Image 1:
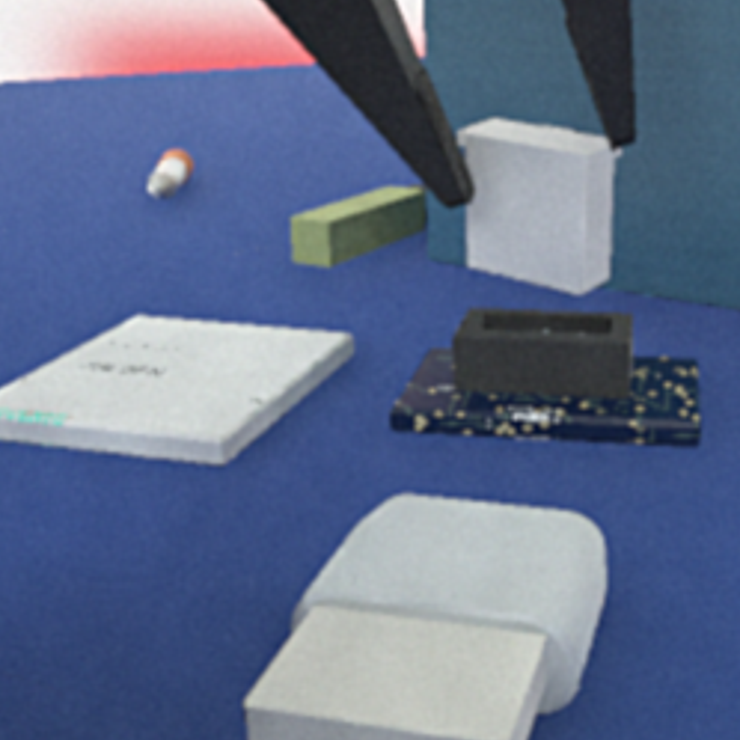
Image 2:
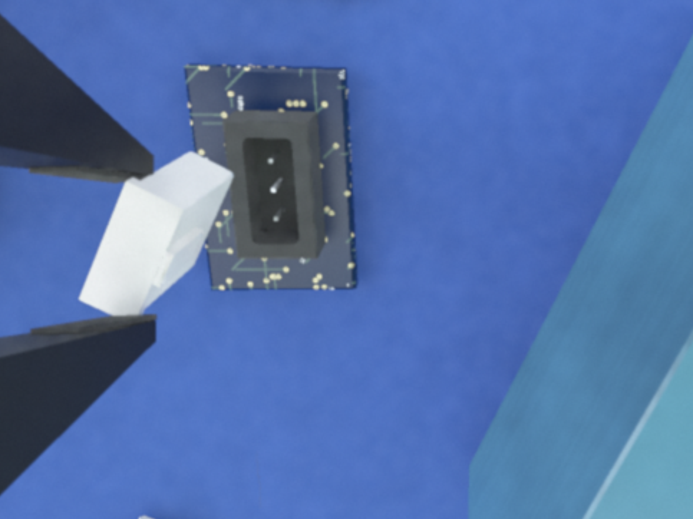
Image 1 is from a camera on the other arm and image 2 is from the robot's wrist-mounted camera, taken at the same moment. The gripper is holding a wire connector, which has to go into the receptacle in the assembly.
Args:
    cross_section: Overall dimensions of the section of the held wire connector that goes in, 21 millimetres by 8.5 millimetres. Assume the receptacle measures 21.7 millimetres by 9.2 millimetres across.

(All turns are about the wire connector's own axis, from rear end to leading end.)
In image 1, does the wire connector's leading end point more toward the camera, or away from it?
Away
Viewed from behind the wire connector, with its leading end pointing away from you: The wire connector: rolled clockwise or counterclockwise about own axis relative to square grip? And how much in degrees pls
31° clockwise
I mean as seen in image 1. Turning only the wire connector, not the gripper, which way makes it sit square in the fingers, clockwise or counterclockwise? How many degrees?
31° counterclockwise
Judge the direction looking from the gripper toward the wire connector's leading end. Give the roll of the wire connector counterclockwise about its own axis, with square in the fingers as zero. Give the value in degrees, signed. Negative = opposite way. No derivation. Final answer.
-31
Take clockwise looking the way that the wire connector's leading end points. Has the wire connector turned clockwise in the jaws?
Yes
